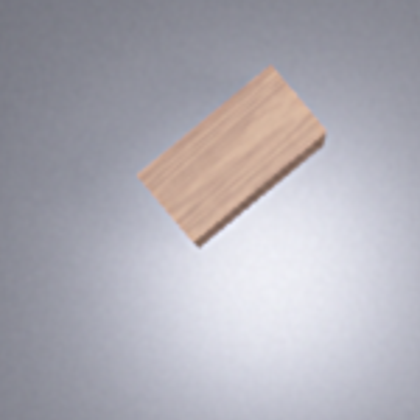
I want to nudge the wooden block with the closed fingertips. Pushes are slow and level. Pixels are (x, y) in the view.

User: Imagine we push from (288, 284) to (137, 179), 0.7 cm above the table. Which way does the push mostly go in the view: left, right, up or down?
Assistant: left

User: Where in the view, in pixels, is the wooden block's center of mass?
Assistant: (233, 160)

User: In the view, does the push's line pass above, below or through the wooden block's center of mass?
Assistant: Below it

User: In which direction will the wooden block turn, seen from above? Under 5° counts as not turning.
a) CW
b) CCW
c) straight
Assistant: a
